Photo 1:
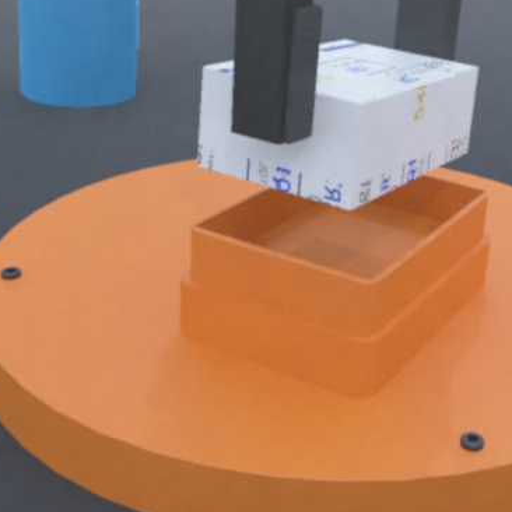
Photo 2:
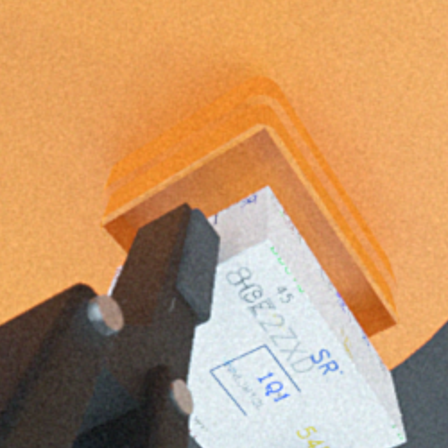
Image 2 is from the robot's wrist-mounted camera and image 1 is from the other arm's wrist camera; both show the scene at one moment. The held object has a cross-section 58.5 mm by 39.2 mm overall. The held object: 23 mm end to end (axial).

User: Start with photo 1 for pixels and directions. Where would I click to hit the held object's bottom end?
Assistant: [342, 159]
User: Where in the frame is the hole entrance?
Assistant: [352, 206]
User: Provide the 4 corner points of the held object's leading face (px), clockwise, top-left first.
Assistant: [197, 167], [336, 121], [467, 153], [350, 211]
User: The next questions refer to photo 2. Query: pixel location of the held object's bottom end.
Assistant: [259, 322]
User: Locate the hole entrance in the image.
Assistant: [256, 277]
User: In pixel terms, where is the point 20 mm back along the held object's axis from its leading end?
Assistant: [258, 379]
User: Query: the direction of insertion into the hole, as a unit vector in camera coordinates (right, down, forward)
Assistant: [0.00, -0.55, 0.84]
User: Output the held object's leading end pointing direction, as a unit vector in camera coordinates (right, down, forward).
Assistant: [0.02, -0.52, 0.86]
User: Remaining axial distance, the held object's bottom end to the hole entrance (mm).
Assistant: 12.9 mm
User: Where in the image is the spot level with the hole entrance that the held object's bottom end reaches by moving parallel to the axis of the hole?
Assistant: [259, 290]
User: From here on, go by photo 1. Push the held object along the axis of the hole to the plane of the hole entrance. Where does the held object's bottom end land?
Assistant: [339, 209]
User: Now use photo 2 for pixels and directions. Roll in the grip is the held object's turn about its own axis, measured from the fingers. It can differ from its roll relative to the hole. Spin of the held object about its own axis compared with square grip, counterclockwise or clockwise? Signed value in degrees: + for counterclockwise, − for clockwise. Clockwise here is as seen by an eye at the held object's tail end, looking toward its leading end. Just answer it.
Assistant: 0
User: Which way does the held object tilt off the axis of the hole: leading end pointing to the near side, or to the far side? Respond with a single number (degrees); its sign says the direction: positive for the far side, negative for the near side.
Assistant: 2
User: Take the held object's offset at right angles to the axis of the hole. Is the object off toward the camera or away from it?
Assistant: away
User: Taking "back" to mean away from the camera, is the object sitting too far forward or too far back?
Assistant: too far back
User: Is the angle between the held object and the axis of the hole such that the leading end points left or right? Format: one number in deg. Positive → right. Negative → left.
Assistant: 1
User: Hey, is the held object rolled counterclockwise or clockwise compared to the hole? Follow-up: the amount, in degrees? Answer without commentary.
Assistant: clockwise, 1°
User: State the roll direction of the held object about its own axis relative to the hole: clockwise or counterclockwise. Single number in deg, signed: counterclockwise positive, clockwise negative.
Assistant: -1
